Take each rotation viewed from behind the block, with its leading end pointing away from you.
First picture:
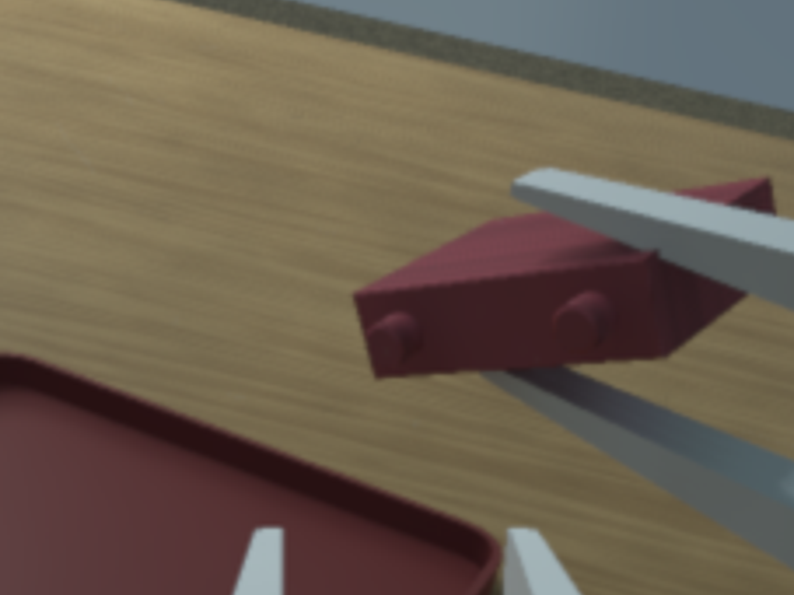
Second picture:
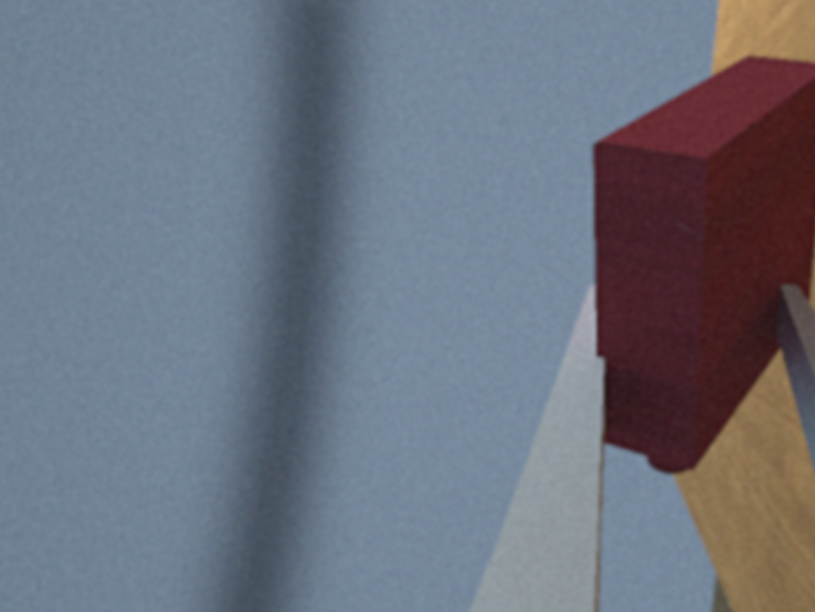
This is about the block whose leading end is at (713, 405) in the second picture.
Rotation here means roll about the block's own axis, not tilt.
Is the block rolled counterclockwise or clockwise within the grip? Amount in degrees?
Clockwise, 27 degrees
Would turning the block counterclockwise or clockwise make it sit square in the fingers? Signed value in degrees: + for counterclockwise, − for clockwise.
27
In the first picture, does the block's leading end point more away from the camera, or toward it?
Toward
